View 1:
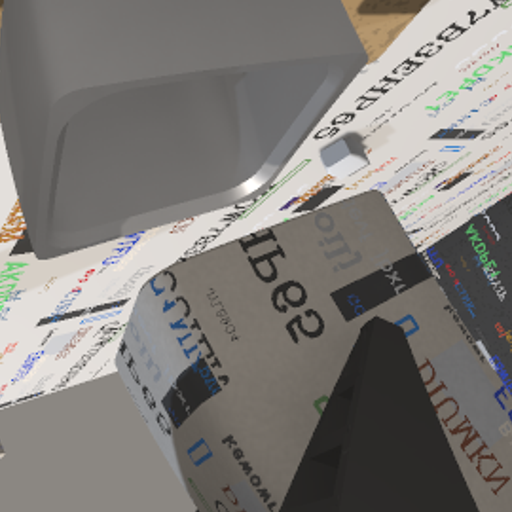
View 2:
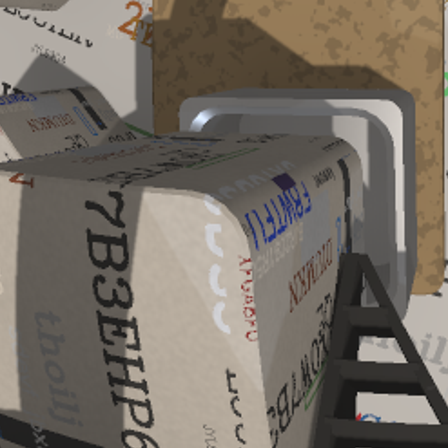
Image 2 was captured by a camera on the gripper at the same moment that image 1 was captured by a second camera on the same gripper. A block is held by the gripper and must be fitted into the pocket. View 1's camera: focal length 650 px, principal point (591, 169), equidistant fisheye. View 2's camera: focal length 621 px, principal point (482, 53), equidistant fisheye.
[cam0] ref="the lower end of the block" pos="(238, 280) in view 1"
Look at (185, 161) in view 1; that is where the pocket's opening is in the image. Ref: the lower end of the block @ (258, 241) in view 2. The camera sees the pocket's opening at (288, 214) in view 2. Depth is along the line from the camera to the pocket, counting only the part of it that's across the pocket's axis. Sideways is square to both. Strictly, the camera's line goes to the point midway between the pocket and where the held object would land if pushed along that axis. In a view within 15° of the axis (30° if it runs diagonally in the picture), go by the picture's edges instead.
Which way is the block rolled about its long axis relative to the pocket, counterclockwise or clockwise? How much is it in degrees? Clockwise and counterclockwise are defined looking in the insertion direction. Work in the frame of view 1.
0°
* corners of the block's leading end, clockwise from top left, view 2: (160, 131), (359, 138), (366, 347), (175, 326)

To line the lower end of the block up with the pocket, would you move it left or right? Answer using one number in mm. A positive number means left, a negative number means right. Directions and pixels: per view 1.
0.3
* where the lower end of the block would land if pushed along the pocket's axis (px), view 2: (288, 213)
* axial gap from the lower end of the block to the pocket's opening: 21.5 mm
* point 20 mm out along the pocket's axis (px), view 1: (232, 272)
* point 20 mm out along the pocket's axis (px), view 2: (260, 241)
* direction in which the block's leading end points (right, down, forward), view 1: [-0.55, -0.83, 0.08]

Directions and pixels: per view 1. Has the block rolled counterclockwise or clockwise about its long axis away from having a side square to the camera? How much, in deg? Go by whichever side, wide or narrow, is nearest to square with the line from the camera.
26° clockwise
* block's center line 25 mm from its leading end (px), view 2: (203, 281)
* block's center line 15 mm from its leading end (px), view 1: (286, 365)

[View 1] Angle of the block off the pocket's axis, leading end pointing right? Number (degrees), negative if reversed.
-3

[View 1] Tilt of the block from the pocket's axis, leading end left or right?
left
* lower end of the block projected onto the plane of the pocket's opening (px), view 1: (187, 161)
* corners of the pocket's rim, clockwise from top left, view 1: (77, 106), (348, 66), (252, 193), (53, 250)
